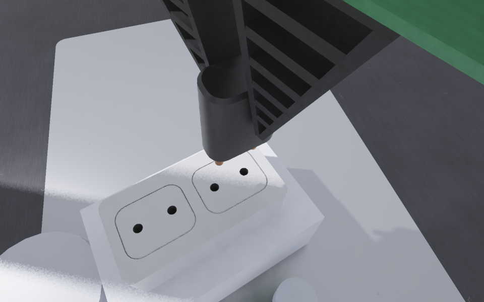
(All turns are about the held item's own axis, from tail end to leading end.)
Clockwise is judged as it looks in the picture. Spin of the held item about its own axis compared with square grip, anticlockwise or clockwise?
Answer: clockwise
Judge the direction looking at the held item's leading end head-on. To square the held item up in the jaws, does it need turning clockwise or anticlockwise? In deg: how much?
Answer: clockwise, 13 degrees
